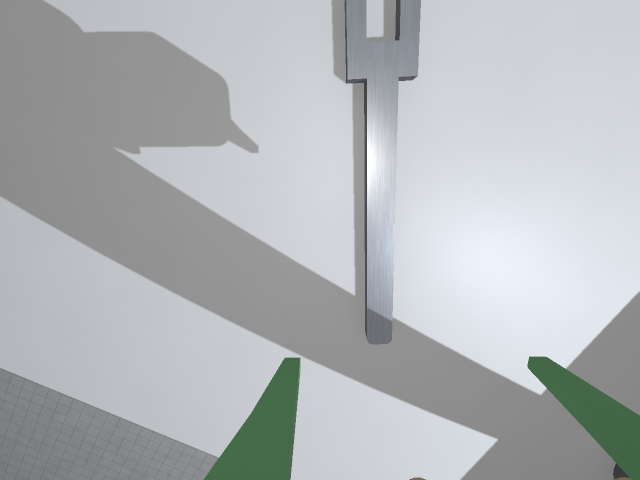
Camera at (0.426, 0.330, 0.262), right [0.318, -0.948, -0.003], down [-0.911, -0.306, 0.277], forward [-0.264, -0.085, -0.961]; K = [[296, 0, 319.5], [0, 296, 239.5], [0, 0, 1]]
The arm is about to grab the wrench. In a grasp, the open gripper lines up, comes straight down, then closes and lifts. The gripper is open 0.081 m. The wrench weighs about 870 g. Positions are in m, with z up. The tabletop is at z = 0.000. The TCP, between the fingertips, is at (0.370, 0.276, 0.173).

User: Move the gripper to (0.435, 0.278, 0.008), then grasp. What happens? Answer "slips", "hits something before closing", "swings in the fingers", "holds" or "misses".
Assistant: holds

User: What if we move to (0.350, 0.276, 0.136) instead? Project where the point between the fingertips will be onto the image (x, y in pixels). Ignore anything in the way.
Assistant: (375, 343)

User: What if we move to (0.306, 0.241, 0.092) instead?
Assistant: (388, 370)

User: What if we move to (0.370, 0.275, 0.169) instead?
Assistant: (412, 355)

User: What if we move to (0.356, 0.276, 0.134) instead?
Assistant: (379, 331)

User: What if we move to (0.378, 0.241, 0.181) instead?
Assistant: (529, 388)

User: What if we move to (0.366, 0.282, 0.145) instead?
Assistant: (379, 323)
